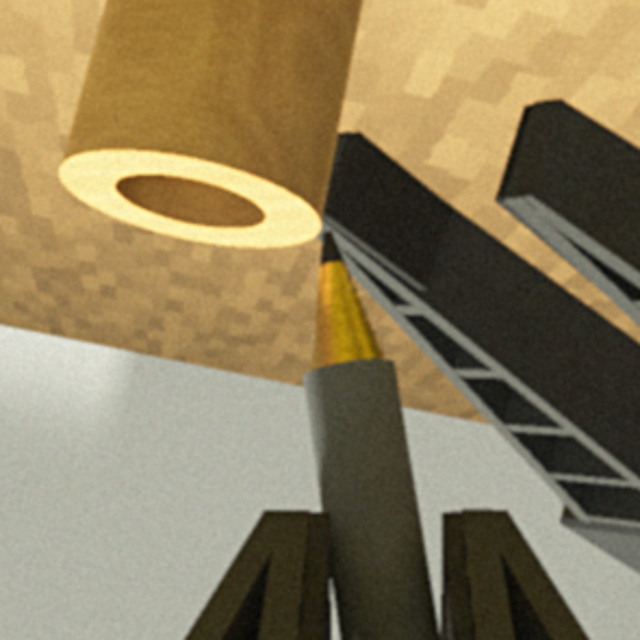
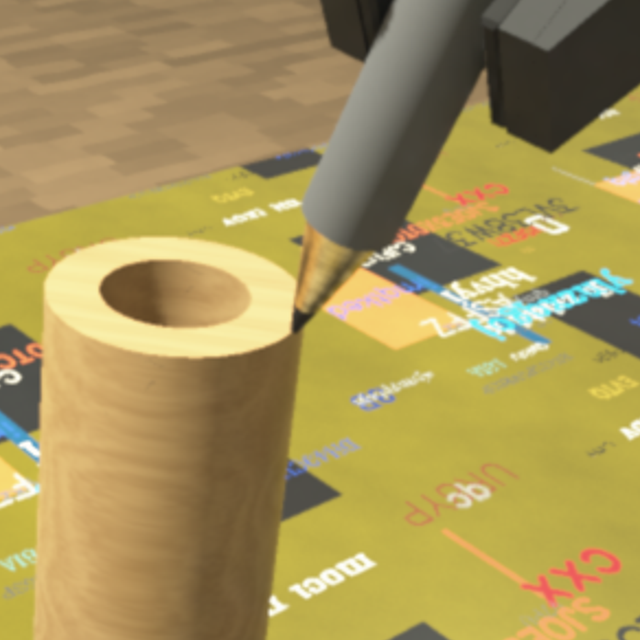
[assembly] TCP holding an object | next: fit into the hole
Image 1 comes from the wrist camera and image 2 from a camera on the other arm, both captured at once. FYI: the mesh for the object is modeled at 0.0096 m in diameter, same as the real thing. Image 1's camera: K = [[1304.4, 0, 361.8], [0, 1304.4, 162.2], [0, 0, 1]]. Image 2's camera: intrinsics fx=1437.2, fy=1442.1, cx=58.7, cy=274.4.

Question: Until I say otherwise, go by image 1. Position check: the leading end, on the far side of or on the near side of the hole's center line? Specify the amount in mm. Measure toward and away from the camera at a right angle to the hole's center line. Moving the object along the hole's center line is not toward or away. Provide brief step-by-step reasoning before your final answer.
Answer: Image 1: leading end at [327, 232], hole at [190, 202]
Image 2: leading end at [294, 330], hole at [174, 292]
Let g be the gap along the axis, d the offset away from image 1's camera, and s the offset to the right in image 1
s ≈ 14.9 mm
In image 1 it looks -0.1 mm out along the axis: 0.96 g + 0.29 d - 0.02 s = -0.1
In image 2 it looks 12.4 mm across the axis (right is positive): -0.73 d + 0.69 s = 12.4
Solving: g = 1.1 mm, d = -2.9 mm
Answer: 2.9 mm to the near side

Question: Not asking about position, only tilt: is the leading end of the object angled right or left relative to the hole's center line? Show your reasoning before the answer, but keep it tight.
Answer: Leading end at [327, 232]
30 mm back along its center line: [372, 520]
If it were straight, that would be at [272, 519]
The difference has a component of 97.1 px right
At about 10.13 px/mm, that's 97.1 / 10.13 = 9.6 mm
Its rear end leans asin(9.6 / 30) = 19° that way, so its leading end points left
Answer: left

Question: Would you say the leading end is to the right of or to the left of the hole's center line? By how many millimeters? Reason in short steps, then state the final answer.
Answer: Leading end at [327, 232], hole at [190, 202]
Gap along the axis ≈ 1.1 mm
Pushed straight in, it lands at [329, 222]
Its miss has a component of 139.7 px right
Scale that way ≈ 9.35 px/mm
Offset = 139.7 / 9.35 = 14.9 mm
Answer: 14.9 mm right
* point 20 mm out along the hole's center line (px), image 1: [148, 384]
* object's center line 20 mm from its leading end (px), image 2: [369, 177]
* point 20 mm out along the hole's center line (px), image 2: [188, 118]
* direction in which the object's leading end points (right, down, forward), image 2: [-0.25, 0.74, 0.63]
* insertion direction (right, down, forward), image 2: [-0.03, 0.90, 0.44]
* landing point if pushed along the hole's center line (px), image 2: [293, 340]
